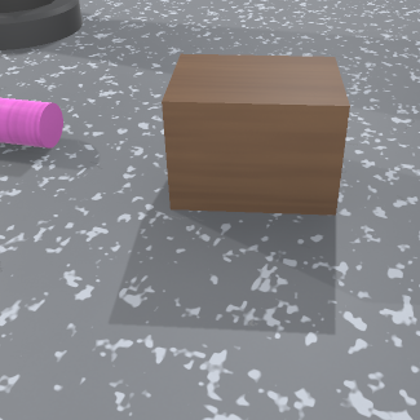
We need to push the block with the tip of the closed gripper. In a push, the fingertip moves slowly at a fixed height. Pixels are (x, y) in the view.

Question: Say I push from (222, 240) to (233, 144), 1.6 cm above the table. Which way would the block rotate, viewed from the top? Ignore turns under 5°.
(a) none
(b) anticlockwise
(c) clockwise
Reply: c
